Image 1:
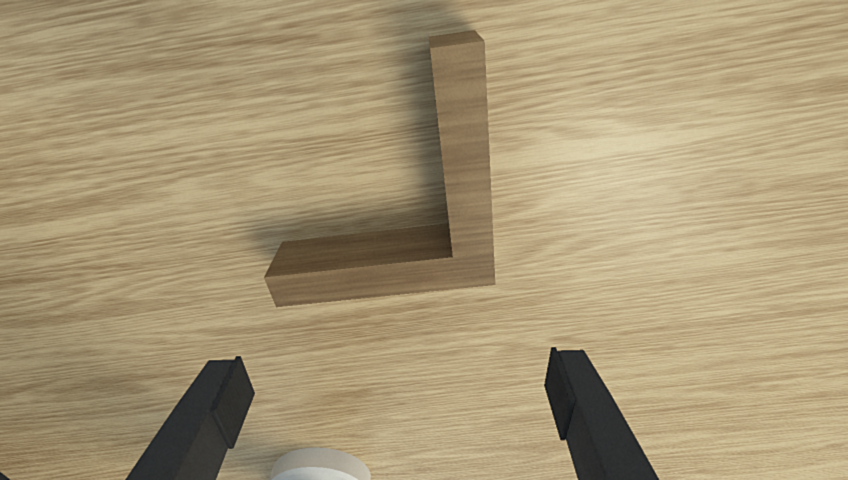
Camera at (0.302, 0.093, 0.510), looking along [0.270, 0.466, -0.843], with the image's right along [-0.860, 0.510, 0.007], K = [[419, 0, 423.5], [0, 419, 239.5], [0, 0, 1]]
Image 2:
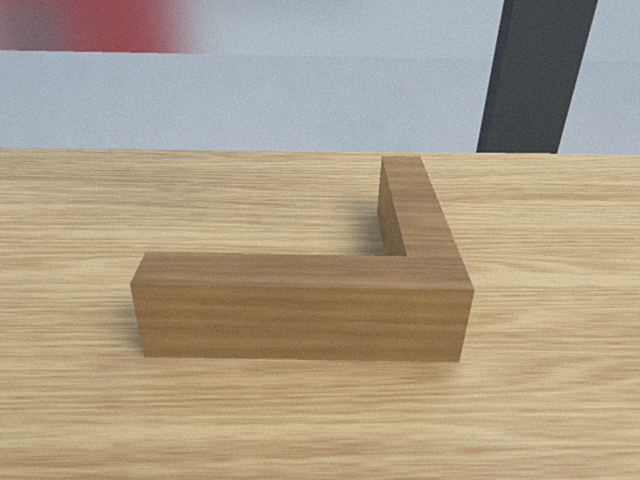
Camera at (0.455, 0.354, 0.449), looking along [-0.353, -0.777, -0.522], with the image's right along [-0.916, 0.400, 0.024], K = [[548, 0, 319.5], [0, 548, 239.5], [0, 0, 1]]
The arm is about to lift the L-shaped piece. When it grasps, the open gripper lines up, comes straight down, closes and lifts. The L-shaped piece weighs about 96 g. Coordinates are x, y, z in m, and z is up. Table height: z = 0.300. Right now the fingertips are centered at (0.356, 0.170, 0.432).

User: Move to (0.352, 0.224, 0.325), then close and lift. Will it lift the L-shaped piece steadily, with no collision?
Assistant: No
